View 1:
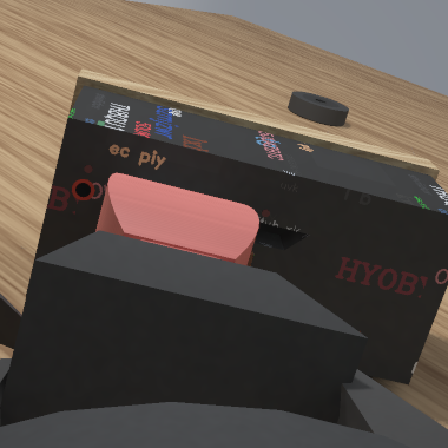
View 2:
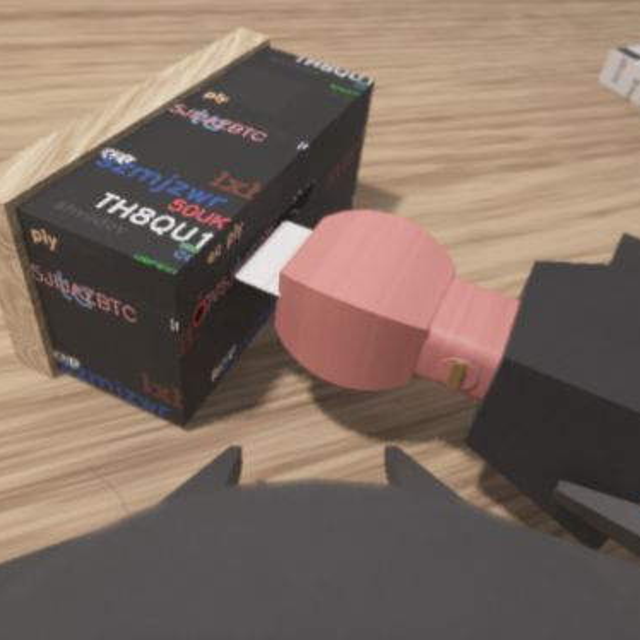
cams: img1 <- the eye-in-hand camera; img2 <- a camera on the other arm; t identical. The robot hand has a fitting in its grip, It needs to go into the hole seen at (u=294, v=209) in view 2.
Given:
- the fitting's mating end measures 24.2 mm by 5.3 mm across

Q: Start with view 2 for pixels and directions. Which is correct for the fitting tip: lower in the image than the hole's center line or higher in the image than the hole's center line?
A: lower

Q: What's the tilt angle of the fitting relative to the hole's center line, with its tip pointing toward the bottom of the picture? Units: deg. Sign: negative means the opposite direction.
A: 0

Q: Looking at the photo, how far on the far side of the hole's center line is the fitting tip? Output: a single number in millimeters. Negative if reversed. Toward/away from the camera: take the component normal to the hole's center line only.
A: -19.3

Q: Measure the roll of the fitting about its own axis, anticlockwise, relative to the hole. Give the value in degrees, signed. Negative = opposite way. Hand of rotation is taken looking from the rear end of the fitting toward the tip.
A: 0
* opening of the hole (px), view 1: [259, 233]
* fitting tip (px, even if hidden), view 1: [170, 207]
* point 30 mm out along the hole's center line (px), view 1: [272, 285]
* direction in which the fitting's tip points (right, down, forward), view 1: [-0.03, -0.30, 0.95]
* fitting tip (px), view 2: [259, 255]
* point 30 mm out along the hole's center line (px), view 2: [400, 248]
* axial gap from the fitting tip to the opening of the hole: 2.6 mm
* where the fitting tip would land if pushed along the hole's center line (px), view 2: [250, 252]
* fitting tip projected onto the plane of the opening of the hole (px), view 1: [170, 204]

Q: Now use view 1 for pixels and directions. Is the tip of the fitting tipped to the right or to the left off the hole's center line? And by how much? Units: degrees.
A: 0°

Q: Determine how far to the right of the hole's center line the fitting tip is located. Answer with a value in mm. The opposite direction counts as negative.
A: -21.1
